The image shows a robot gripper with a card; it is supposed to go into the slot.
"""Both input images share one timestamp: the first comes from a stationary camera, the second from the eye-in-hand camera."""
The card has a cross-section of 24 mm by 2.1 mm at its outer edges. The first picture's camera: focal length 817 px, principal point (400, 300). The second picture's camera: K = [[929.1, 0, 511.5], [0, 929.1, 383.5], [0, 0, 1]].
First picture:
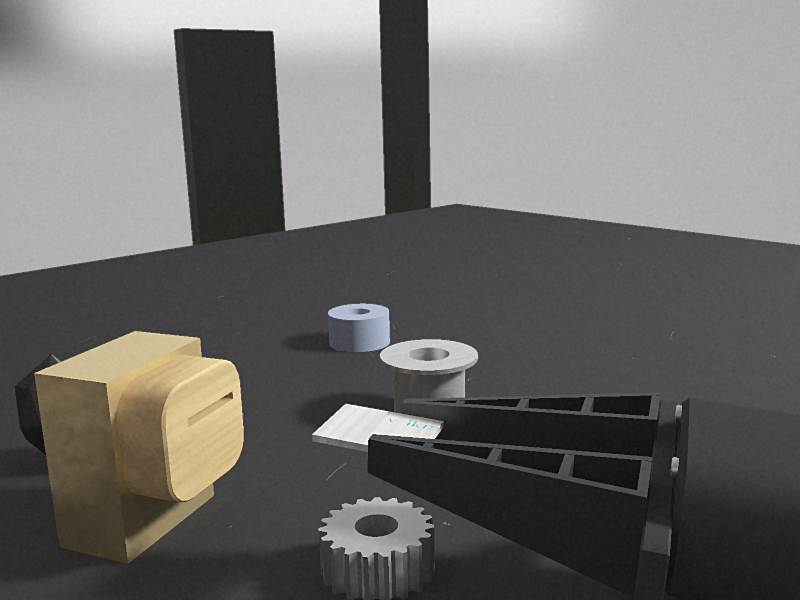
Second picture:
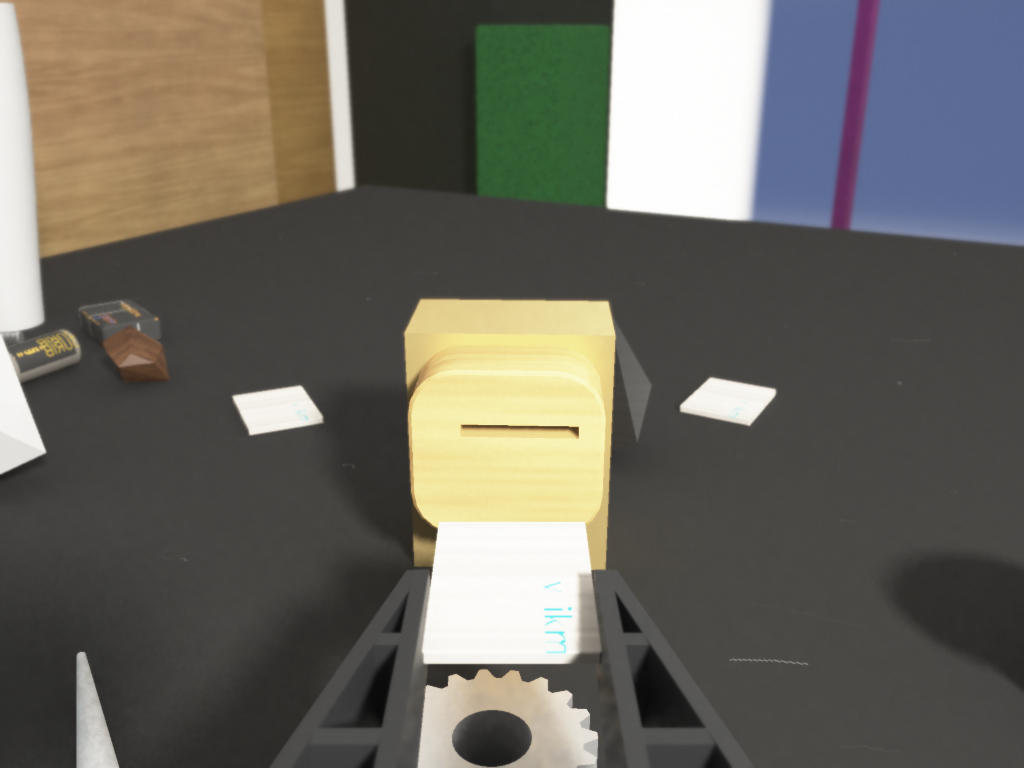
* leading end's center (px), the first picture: (329, 421)
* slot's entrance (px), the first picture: (211, 408)
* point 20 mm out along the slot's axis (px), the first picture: (266, 416)
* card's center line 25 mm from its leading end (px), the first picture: (408, 436)
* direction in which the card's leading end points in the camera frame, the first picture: [-0.94, -0.12, 0.31]
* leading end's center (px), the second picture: (511, 526)
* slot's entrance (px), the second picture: (519, 431)
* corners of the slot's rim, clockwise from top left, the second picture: (460, 424), (579, 426), (578, 438), (460, 436)
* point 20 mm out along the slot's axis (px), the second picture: (516, 474)
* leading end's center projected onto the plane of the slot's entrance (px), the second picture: (519, 426)
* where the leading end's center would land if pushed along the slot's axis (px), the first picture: (210, 404)
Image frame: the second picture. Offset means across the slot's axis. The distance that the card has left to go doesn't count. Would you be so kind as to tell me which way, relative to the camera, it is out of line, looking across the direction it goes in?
Toward the camera
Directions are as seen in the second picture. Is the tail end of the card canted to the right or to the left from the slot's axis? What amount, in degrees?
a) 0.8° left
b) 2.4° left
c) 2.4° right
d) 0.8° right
c
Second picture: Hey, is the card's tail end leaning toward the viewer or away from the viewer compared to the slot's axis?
away
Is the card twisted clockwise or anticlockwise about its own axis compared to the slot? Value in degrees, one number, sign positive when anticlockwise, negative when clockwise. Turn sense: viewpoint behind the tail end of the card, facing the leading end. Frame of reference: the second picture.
0.0
